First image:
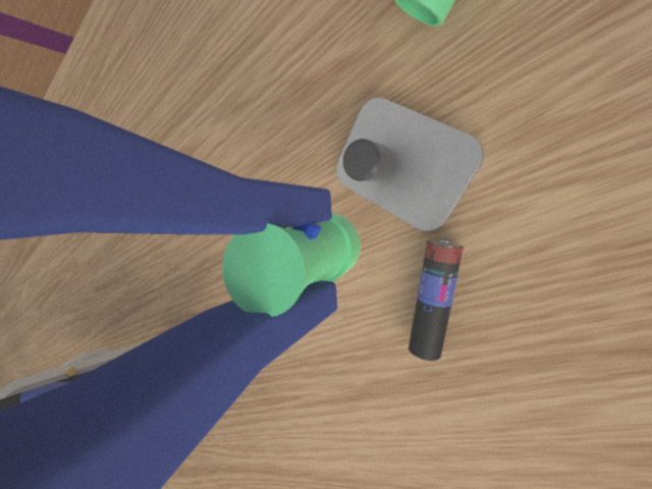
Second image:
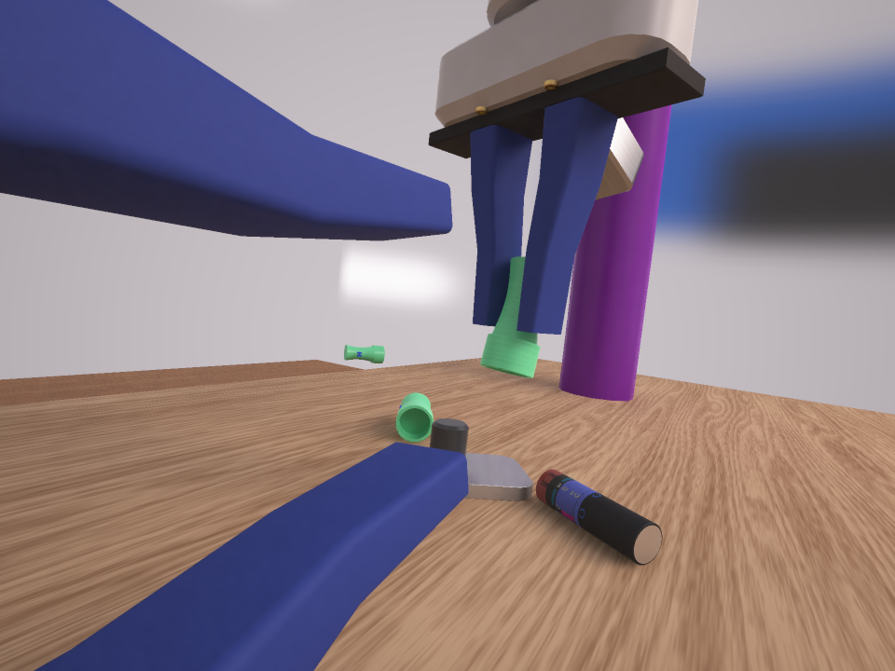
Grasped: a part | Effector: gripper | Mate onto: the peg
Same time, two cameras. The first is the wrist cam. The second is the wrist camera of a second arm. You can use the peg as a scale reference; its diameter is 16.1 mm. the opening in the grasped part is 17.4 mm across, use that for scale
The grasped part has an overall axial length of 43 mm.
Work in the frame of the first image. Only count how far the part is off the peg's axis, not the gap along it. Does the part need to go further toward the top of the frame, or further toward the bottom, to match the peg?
Further toward the top
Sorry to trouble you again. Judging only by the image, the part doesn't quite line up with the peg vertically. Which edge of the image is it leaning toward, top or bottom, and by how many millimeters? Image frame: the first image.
Bottom, 29.0 mm
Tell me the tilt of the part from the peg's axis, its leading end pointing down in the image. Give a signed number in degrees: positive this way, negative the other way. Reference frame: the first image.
2
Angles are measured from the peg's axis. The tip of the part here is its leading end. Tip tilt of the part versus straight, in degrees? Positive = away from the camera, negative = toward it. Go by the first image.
+12°
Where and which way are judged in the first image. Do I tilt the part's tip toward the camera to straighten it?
Yes.
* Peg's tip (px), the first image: [359, 159]
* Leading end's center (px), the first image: [329, 244]
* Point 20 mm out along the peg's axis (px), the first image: [334, 155]
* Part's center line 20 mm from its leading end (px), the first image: [306, 253]
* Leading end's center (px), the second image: [506, 371]
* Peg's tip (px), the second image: [450, 422]
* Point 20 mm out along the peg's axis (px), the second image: [455, 376]
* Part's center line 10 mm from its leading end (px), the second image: [512, 346]
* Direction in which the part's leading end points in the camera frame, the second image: [-0.26, 0.96, -0.09]
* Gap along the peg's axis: 27.4 mm
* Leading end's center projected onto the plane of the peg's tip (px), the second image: [497, 441]
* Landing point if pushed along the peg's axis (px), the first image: [363, 234]
